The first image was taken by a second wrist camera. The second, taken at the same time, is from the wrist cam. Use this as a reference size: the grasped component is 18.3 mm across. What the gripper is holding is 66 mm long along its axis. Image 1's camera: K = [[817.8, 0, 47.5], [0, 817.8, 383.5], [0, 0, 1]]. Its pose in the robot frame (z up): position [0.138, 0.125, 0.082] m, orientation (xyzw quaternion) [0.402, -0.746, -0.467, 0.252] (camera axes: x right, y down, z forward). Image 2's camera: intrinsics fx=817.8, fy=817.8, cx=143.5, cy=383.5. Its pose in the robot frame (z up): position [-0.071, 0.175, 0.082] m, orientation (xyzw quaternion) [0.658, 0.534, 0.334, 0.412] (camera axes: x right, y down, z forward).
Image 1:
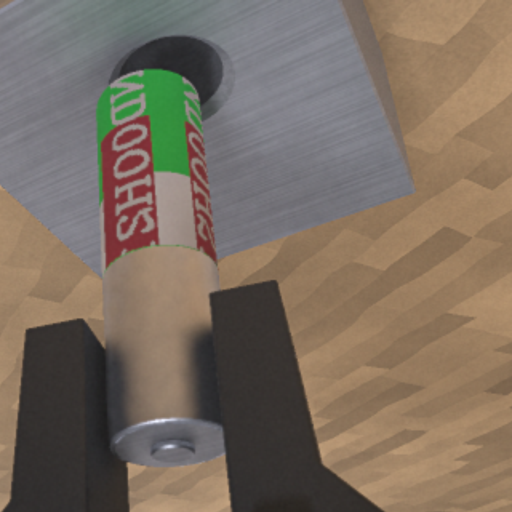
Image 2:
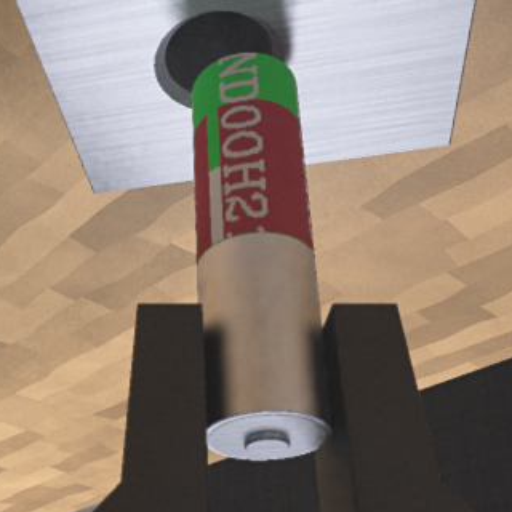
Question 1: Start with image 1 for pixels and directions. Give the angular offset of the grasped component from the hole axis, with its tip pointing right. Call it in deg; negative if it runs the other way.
0
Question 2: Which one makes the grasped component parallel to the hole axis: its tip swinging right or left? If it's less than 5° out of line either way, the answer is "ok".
ok
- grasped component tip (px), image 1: [147, 107]
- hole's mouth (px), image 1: [171, 86]
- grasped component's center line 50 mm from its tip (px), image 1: [165, 354]
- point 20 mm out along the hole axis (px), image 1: [178, 173]
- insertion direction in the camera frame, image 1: [0.00, -0.90, 0.44]
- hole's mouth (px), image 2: [218, 64]
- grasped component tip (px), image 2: [243, 92]
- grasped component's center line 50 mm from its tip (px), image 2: [260, 344]
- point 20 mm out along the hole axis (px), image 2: [223, 152]
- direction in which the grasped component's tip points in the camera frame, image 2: [0.00, -0.90, 0.43]
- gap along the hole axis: 5.1 mm
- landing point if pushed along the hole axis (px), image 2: [242, 71]
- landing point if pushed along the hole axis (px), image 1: [145, 86]
